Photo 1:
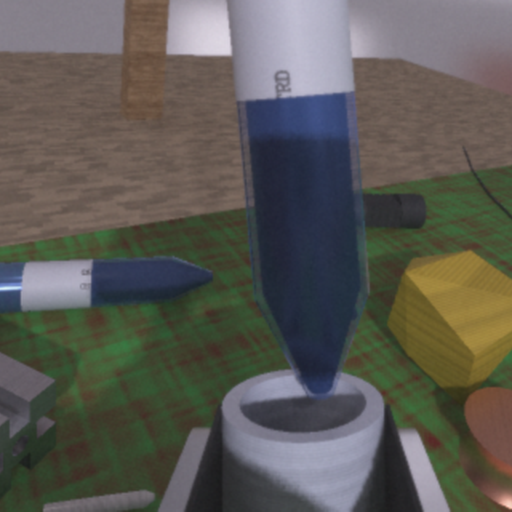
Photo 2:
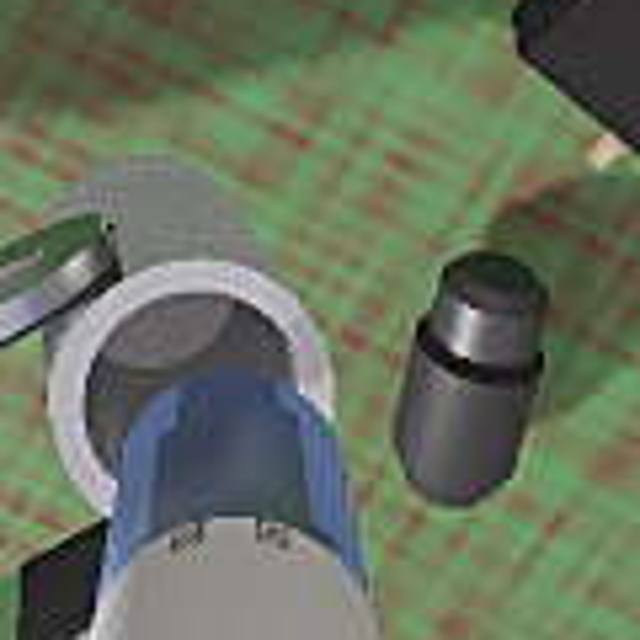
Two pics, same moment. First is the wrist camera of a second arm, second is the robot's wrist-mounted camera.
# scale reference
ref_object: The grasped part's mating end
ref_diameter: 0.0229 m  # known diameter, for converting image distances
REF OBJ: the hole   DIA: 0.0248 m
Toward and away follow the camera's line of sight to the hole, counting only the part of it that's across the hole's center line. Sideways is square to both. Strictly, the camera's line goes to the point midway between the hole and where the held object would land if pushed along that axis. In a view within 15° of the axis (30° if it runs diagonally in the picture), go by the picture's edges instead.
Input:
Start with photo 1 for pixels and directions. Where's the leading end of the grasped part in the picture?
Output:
[320, 391]

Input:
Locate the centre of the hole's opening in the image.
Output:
[302, 400]

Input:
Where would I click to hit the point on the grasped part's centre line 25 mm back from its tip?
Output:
[310, 270]

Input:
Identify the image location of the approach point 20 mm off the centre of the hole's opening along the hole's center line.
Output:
[301, 297]

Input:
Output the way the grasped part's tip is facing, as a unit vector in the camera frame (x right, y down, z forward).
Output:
[0.08, 0.99, 0.07]

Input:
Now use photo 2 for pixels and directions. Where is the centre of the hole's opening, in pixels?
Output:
[194, 401]

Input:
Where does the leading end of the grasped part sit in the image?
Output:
[230, 418]

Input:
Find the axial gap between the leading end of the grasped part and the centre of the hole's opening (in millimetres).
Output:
0.5

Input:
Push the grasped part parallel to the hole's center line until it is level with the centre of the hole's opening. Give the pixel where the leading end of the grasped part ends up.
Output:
[230, 416]

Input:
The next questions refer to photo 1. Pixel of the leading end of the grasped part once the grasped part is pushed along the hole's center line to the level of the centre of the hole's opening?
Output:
[320, 394]

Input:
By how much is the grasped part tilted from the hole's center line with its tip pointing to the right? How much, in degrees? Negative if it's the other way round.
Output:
4

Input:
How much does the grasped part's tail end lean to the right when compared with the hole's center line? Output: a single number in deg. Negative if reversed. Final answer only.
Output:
-4

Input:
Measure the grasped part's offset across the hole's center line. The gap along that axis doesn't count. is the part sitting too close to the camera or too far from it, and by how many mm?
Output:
too far from the camera, 2.6 mm

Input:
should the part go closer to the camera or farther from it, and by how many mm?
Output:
closer to the camera, 2.6 mm

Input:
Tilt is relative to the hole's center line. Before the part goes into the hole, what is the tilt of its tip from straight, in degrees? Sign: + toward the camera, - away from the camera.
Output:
-6°

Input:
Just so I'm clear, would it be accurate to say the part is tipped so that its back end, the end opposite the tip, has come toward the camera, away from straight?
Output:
Yes

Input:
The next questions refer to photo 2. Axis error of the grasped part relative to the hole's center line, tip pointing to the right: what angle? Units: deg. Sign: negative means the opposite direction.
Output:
7

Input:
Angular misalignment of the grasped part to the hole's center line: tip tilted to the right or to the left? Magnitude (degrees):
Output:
7 degrees right
